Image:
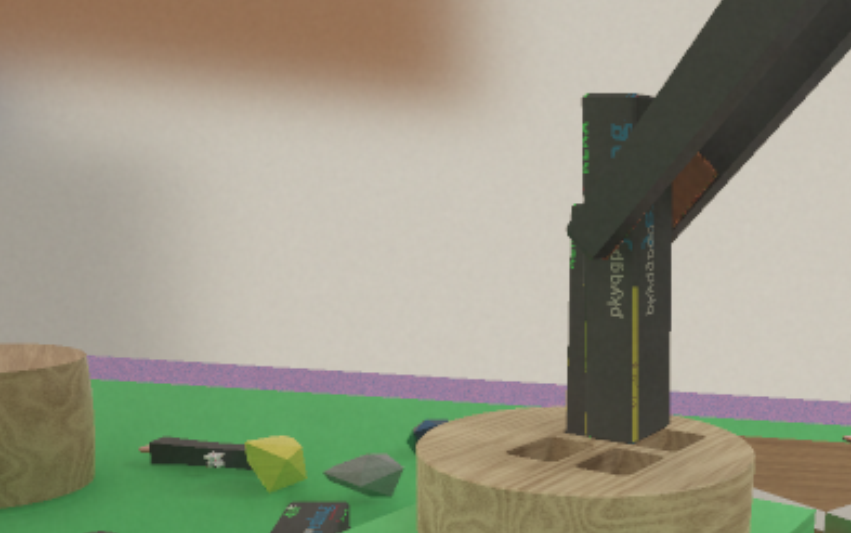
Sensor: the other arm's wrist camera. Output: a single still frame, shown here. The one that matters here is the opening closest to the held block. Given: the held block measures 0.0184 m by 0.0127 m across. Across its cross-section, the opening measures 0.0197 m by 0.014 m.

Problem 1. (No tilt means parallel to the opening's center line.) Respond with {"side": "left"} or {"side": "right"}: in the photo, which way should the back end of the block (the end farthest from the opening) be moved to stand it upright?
{"side": "right"}

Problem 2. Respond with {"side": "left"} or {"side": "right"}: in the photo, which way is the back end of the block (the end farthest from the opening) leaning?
{"side": "left"}

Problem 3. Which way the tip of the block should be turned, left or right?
It should be turned to the left.

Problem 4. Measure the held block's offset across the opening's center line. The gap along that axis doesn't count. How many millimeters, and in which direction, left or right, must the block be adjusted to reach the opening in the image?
1.6 mm, left

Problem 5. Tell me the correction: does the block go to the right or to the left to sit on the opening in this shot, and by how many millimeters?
To the left, 1.6 millimeters
